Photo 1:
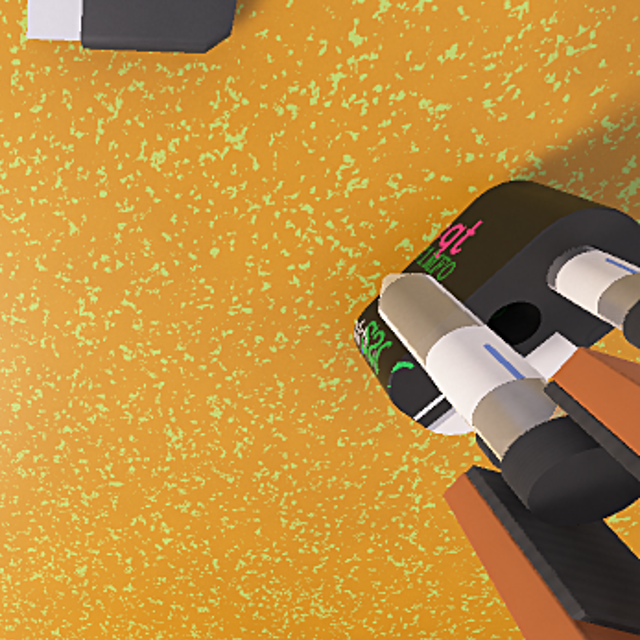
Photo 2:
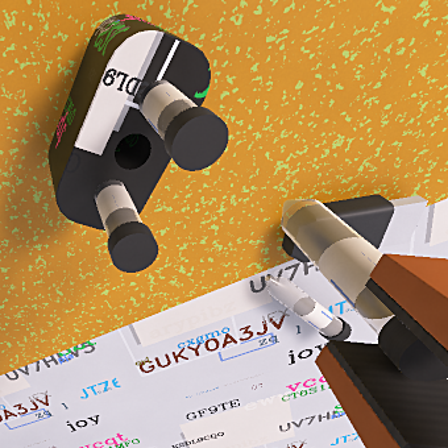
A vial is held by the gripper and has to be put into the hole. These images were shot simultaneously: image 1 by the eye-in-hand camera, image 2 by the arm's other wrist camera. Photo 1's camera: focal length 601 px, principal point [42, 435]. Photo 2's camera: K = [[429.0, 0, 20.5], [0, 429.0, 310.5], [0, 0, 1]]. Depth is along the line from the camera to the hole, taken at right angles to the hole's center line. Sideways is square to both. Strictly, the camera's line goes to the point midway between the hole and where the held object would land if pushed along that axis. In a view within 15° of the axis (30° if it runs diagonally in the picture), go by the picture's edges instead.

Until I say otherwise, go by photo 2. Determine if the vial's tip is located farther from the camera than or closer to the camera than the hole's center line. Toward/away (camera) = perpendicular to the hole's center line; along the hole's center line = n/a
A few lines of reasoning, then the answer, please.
Photo 2: tip at [288, 203], hole at [132, 152]
Photo 1: tip at [389, 280], hole at [513, 324]
Let g be the gap along the axis, d the offset away from photo 2's camera, and s the offset to the right in photo 2
s ≈ 23.9 mm
In photo 2 it looks 40.5 mm out along the axis: 0.42 g + 0.89 d - 0.16 s = 40.5
In photo 1 it looks -23.5 mm out along the axis: 0.55 g - 0.77 d - 0.32 s = -23.5
Solving: g = 24.6 mm, d = 38.2 mm
=> Farther

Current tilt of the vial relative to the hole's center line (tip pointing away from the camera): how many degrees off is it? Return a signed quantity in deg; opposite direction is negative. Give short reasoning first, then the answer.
If it were straight, the vial would be seen about 41° from end-on
It's seen about 34° from end-on
Its tail end leans 41 - 34 = 7° closer to the camera, so its tip points farther from the camera
=> 7

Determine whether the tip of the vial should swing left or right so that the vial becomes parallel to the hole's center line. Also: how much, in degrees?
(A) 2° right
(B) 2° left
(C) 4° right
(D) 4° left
B
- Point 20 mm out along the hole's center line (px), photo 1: [553, 356]
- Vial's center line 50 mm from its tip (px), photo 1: [510, 406]
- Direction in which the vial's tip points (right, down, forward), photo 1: [0.09, -0.60, 0.80]
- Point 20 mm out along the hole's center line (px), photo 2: [147, 176]
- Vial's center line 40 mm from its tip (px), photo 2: [357, 271]
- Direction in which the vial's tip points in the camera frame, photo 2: [0.09, -0.60, 0.80]
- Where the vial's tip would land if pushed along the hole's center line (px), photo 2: [253, 172]
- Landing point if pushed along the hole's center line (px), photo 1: [360, 251]
